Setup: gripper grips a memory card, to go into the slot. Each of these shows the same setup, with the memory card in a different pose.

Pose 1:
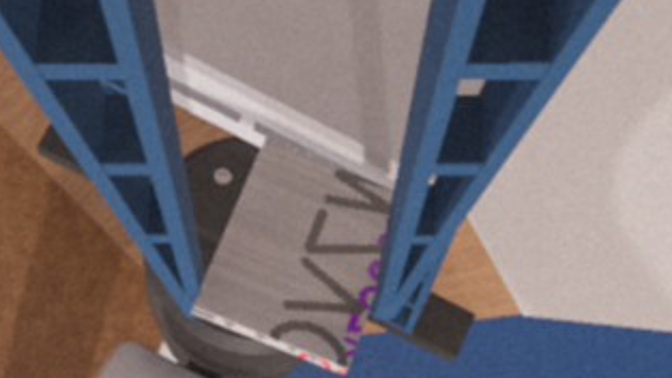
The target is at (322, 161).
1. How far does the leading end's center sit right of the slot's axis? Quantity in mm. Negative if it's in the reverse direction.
2.5
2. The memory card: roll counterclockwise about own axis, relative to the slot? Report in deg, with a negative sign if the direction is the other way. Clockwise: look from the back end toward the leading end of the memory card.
1
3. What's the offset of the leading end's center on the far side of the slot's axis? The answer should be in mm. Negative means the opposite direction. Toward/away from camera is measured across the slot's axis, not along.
-3.3
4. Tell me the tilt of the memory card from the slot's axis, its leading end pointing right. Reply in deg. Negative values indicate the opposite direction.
-5
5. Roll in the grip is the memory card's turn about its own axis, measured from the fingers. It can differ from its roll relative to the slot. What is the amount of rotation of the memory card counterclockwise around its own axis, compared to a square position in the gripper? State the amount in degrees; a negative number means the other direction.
-12

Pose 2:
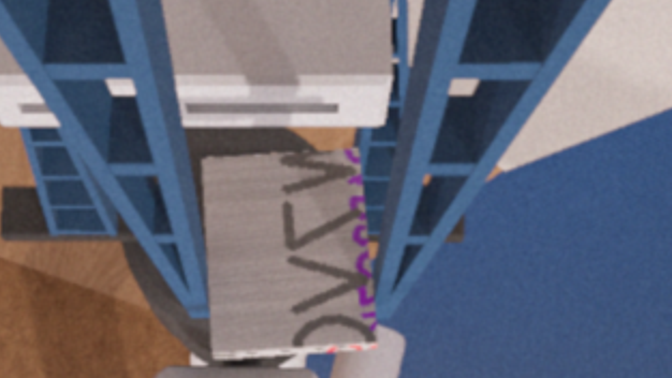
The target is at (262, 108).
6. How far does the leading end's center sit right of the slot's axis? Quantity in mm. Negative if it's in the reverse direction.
2.9
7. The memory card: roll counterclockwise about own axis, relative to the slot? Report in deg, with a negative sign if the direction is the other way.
0
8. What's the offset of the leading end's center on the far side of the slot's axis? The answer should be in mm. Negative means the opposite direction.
-3.7
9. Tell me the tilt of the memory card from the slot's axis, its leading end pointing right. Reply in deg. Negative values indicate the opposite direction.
-4
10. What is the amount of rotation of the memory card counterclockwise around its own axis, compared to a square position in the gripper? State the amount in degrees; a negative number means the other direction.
0

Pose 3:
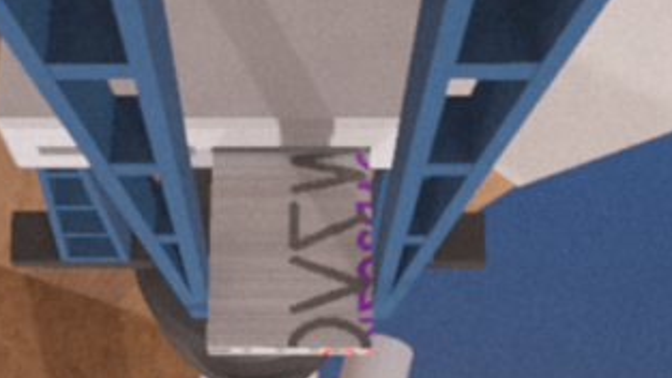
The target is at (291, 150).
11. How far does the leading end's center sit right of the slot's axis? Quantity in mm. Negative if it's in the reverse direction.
0.0
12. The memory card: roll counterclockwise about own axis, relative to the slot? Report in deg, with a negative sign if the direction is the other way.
0
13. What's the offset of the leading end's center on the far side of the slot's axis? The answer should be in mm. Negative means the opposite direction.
0.0
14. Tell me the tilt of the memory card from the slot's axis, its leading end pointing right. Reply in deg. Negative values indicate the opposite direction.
0
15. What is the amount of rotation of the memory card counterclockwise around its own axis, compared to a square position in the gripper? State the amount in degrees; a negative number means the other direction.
0

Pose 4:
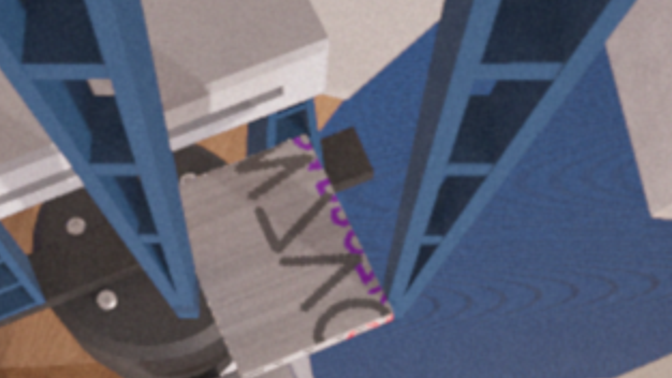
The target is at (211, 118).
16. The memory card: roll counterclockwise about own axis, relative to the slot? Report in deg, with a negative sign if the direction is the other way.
0
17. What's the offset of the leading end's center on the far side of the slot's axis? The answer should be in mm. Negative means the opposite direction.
0.1
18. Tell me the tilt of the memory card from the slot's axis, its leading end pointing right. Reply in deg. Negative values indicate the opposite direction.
0
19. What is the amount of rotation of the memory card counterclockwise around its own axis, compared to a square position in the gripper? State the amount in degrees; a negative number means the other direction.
0

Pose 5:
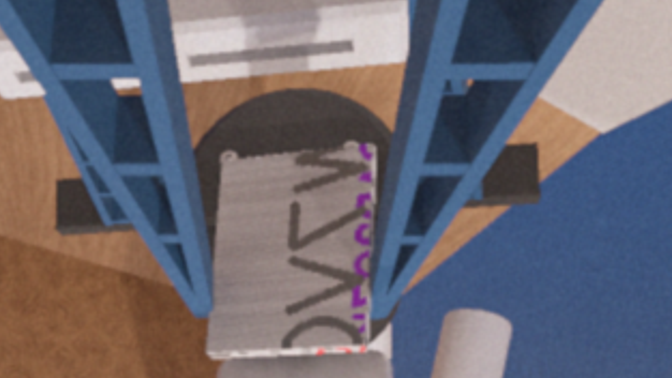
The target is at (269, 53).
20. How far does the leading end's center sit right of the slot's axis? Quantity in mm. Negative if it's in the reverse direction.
4.4
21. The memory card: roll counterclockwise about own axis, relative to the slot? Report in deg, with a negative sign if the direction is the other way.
9
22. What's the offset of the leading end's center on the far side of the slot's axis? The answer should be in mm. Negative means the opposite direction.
9.3
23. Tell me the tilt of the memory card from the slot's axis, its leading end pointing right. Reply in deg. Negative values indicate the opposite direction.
3
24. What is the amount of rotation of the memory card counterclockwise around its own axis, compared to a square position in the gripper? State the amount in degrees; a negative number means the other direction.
17

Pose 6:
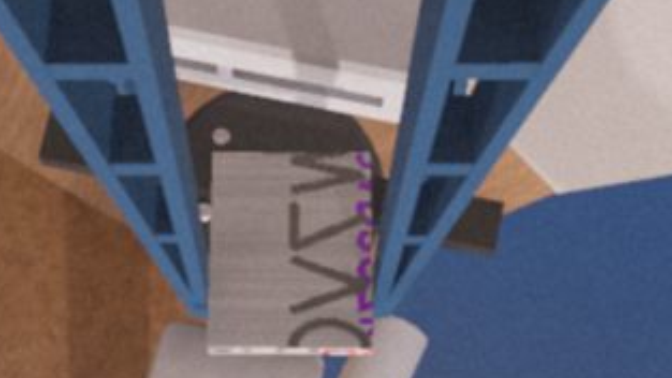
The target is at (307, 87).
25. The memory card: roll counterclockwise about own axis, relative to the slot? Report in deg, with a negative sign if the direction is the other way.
2
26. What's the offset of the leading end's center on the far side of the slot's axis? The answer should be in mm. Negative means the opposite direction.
-2.2
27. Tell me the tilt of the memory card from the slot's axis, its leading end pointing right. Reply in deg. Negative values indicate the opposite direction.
-11
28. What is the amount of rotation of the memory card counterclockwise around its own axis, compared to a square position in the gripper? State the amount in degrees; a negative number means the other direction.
-1

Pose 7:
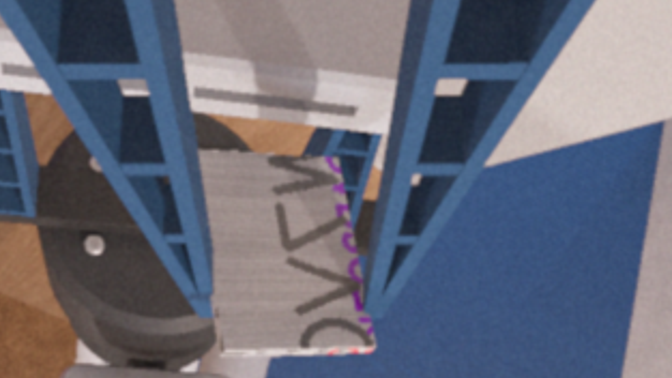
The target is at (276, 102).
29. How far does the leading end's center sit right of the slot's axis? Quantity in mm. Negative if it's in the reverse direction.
-1.7
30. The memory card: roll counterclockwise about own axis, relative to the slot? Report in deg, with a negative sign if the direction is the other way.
-10
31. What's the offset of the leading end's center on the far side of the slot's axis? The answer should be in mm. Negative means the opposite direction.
6.5
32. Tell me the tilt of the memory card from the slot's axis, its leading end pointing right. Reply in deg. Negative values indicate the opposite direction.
-10
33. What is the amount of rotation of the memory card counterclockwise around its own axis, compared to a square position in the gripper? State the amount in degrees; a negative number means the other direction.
-22

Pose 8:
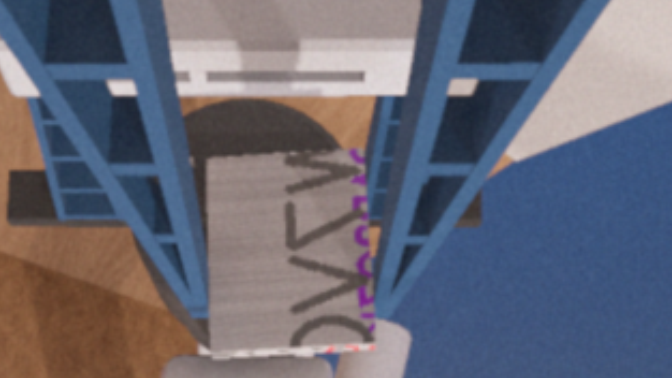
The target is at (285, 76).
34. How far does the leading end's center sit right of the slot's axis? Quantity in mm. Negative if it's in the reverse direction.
0.0
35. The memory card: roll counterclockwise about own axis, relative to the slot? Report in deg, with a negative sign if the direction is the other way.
3
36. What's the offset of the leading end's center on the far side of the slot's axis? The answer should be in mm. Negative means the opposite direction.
2.8
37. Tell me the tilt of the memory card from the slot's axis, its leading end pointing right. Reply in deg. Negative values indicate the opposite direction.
-3
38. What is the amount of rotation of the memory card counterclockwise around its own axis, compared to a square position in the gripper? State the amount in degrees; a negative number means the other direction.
3
